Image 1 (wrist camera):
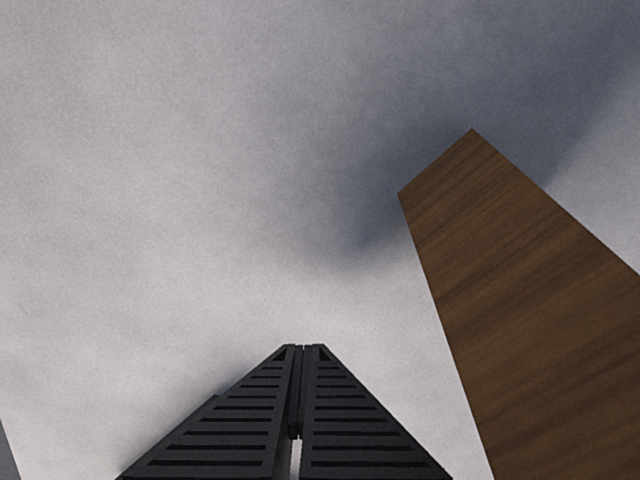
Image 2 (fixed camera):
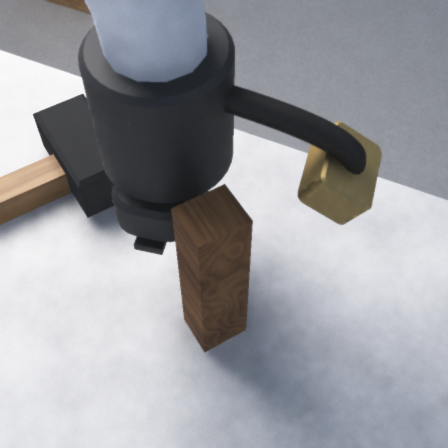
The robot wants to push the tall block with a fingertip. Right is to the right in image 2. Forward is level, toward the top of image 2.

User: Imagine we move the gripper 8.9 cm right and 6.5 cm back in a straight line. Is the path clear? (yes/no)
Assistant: no
